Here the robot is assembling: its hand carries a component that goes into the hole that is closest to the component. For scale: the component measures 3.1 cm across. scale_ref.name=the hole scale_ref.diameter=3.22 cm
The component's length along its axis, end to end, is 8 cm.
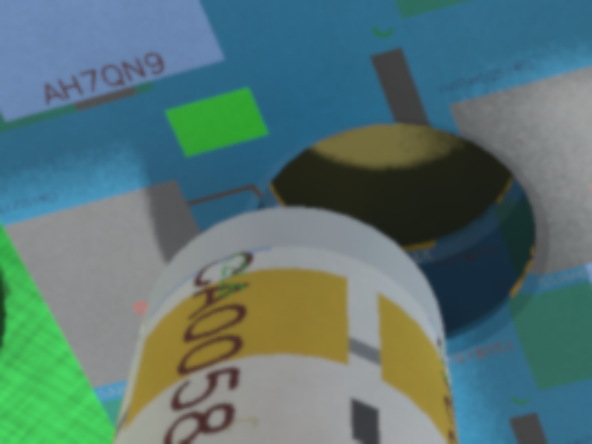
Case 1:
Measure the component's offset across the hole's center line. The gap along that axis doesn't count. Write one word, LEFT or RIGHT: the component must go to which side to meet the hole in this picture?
RIGHT

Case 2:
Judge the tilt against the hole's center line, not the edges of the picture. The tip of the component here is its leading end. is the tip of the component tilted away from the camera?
yes

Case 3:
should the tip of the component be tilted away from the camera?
no

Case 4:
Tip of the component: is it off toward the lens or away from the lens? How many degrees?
Away from the lens, 12°
